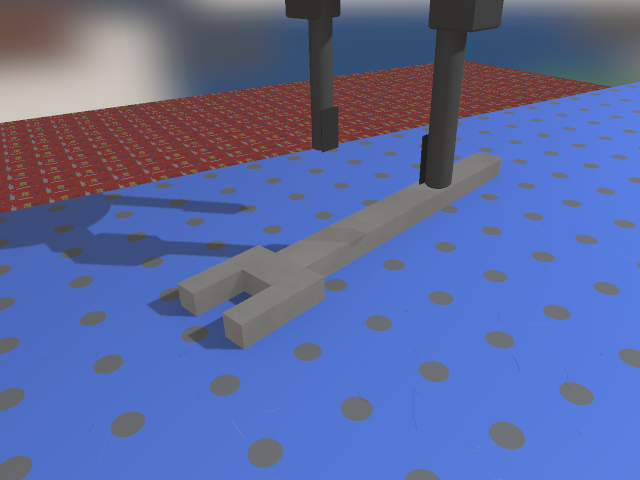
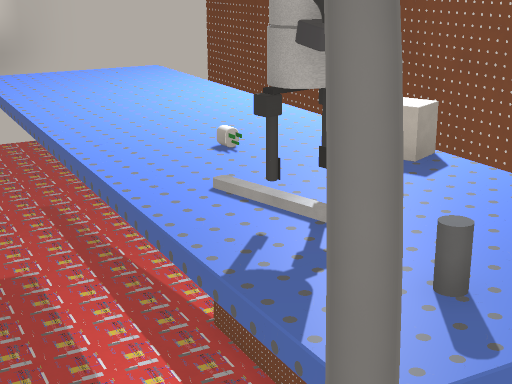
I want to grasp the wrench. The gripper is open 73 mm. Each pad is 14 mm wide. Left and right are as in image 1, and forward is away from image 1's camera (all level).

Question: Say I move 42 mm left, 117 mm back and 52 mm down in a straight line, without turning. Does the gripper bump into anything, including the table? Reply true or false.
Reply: true
